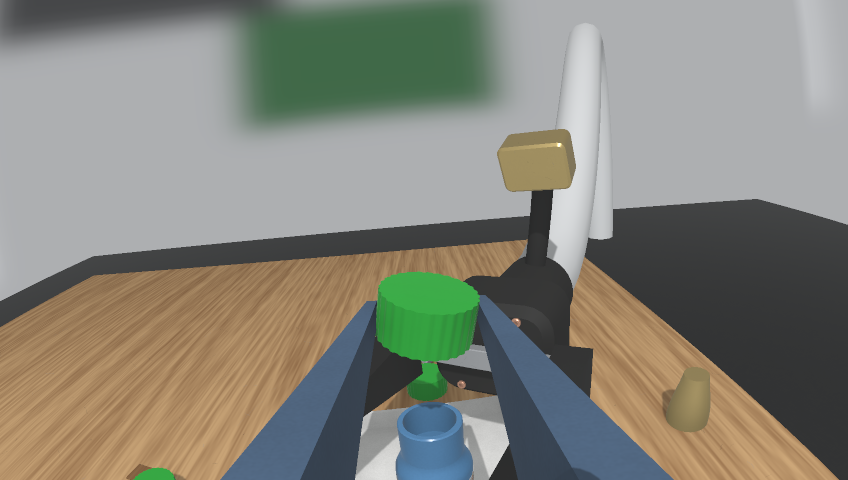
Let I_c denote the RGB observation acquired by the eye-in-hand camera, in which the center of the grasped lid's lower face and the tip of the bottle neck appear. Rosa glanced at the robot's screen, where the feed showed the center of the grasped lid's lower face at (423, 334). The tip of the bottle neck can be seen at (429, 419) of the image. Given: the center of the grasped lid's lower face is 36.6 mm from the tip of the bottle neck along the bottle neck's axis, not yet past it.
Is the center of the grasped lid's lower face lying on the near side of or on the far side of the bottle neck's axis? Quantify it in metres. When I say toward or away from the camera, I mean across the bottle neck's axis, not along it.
Near side, 0.0028 m
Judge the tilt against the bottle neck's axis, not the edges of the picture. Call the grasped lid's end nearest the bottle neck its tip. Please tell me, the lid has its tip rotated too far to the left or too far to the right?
Too far to the left.
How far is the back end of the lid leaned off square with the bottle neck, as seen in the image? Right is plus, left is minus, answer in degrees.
11°
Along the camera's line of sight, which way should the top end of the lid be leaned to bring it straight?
Away from the camera
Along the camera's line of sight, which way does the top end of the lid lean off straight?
Toward the camera
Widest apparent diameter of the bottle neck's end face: 63 px
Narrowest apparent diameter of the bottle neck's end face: 37 px
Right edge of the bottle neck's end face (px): (461, 416)
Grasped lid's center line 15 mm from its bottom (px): (429, 292)
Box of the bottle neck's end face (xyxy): [397, 401, 461, 439]
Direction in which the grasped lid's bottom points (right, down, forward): [-0.11, 0.95, 0.30]
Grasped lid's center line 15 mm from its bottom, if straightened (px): (419, 291)
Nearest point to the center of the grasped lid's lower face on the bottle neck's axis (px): (420, 331)
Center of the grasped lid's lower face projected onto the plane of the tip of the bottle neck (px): (432, 424)
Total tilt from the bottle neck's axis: 12°
